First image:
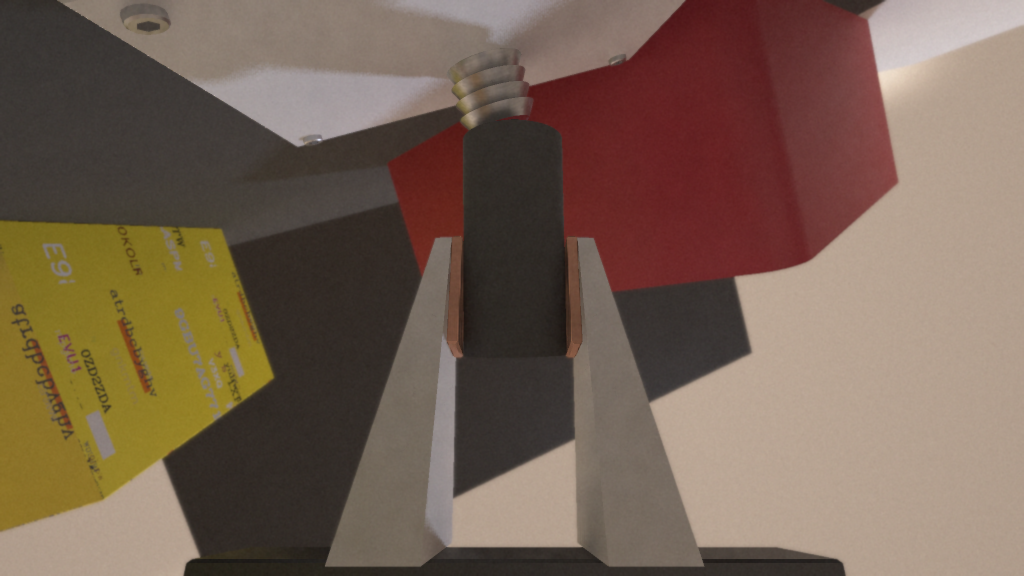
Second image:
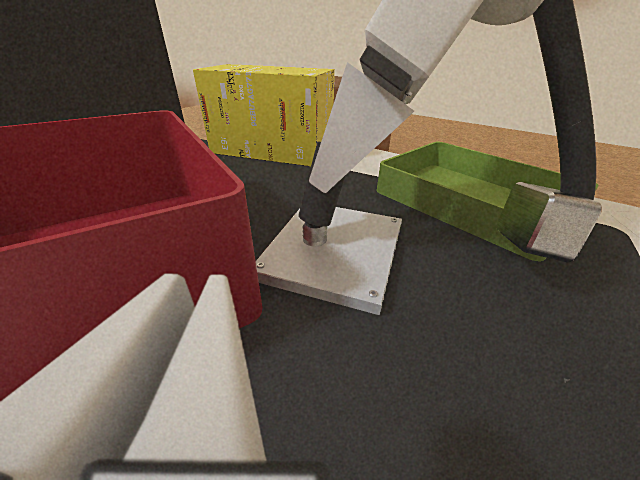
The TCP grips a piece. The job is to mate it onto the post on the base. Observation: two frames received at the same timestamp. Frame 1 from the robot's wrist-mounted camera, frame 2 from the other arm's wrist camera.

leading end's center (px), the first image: [512, 139]
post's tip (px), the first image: [500, 125]
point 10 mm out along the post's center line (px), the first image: [513, 171]
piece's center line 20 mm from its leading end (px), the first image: [513, 231]
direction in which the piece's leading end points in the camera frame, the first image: [-0.01, -1.00, 0.09]
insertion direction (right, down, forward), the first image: [-0.27, -0.95, -0.12]
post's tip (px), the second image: [315, 223]
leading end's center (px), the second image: [314, 219]
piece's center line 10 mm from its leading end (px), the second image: [318, 205]
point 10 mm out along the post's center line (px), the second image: [315, 209]
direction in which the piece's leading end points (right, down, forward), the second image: [-0.27, 0.89, 0.38]
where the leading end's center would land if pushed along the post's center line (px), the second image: [314, 224]
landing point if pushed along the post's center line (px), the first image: [508, 123]
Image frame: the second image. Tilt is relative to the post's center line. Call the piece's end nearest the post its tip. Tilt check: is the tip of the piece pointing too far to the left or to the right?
left
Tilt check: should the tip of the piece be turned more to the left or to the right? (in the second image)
right
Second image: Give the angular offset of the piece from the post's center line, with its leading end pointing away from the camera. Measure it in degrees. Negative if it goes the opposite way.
-12
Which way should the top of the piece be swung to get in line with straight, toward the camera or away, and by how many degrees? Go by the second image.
Toward the camera, 12°
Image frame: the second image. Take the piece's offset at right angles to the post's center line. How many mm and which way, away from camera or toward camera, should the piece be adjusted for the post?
1.6 mm away from the camera.
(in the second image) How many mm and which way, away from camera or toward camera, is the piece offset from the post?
1.6 mm toward the camera.
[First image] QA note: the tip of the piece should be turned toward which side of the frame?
Left
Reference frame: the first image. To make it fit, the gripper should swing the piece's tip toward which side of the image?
Left
